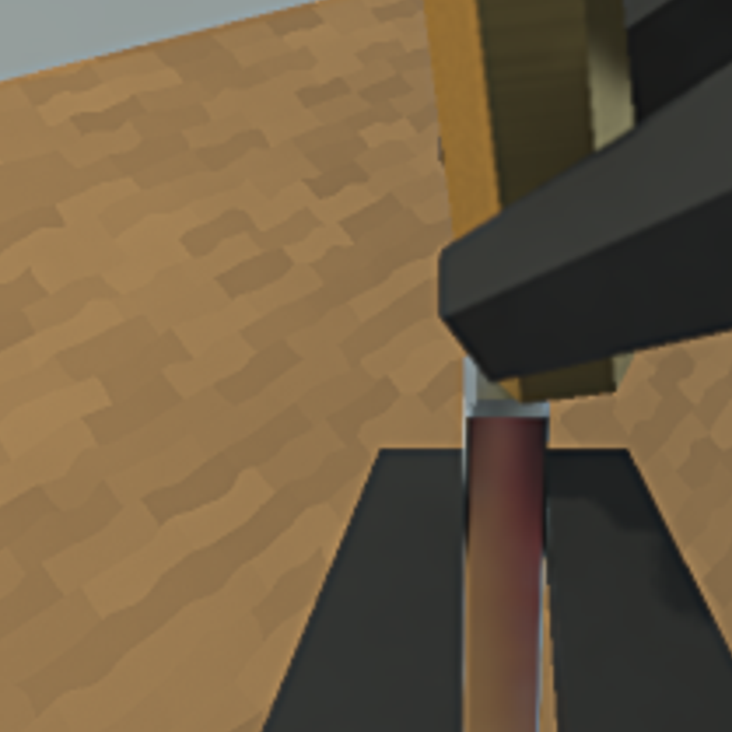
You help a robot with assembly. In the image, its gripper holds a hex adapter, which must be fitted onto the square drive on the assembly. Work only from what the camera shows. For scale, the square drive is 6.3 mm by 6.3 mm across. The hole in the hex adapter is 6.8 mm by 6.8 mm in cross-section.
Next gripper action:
Tilt the hex adapter's back end 6° to the right, pivoting on its leading end. Roll it 3° clockwise, as seen from its back end. Shift the hex adapter 3.9 mm to the left. Then slide it straight on.
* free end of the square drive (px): (506, 375)
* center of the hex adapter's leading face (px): (558, 343)
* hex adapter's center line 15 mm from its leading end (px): (541, 174)
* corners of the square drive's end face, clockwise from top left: (471, 350), (538, 350), (542, 402), (472, 402)
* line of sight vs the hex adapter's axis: 49°
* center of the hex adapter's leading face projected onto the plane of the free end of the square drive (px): (557, 376)
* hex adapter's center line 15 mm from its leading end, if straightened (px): (563, 177)
